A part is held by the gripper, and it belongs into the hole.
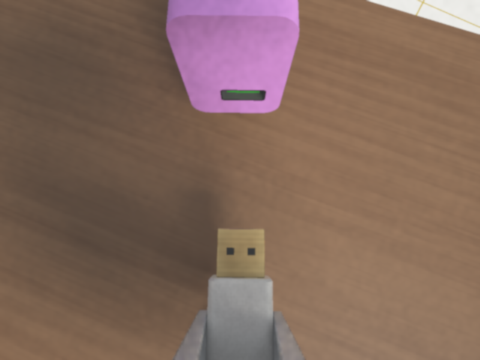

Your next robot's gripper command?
It's lined up and straight, so slide it straight in.
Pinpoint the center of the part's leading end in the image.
(241, 228)
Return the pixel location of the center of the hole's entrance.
(243, 95)
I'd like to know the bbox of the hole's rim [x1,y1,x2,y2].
[221, 90, 264, 99]
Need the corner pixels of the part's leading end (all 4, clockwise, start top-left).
(217, 228), (264, 228), (263, 229), (219, 228)
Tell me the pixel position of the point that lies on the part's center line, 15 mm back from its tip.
(240, 289)
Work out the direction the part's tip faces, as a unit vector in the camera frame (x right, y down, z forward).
[0.01, -0.97, 0.22]
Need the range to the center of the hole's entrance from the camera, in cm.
8.3 cm
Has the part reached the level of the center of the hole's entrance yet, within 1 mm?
no
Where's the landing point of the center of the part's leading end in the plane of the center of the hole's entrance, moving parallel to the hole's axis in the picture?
(242, 95)
